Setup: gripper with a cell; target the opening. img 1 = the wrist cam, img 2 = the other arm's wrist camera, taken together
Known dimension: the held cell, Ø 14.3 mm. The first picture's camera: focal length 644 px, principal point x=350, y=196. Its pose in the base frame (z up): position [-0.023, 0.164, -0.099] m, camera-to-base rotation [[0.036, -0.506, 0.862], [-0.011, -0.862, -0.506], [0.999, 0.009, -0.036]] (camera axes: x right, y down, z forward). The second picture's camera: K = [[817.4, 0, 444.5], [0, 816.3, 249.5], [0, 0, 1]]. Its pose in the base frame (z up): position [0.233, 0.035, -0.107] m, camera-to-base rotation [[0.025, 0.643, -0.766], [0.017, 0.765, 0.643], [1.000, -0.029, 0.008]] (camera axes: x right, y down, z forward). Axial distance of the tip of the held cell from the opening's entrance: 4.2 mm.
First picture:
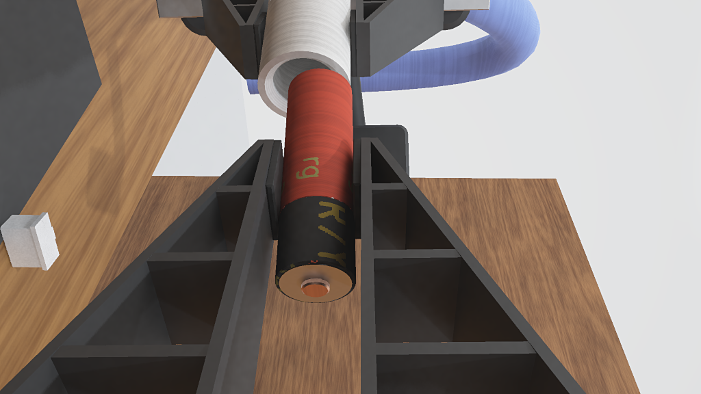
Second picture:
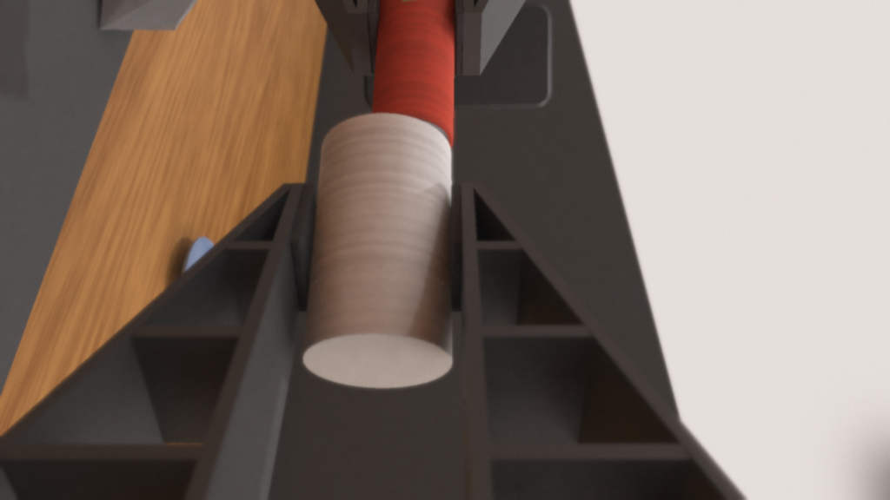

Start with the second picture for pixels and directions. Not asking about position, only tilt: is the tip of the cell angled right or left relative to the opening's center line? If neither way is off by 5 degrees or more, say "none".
none

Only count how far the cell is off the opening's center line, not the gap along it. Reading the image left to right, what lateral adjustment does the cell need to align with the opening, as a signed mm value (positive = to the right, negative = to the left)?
-4.2 mm

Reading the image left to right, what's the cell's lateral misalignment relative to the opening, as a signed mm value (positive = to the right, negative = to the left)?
+4.2 mm

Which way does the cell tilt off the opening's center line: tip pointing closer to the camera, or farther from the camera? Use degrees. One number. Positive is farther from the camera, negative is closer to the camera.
+0.1

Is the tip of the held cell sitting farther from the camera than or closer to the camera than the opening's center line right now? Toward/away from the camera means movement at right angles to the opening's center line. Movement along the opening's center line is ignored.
farther

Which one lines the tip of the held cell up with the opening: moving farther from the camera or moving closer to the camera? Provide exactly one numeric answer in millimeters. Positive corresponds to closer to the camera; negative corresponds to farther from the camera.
+2.1

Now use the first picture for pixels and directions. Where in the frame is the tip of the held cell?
x=320, y=92

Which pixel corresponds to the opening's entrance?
x=304, y=88

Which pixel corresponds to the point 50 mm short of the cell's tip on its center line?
x=315, y=284

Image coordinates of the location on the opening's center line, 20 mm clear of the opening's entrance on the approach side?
x=299, y=151

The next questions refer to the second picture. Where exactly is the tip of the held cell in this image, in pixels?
x=411, y=142

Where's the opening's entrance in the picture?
x=386, y=153

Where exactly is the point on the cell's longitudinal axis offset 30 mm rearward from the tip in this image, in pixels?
x=416, y=14

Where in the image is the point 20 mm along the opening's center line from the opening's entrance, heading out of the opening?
x=390, y=62

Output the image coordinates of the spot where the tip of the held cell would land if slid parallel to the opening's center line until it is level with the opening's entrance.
x=411, y=162

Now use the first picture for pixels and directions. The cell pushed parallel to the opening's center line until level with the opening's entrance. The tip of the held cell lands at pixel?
x=320, y=79

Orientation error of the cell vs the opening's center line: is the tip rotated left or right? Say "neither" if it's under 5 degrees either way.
neither
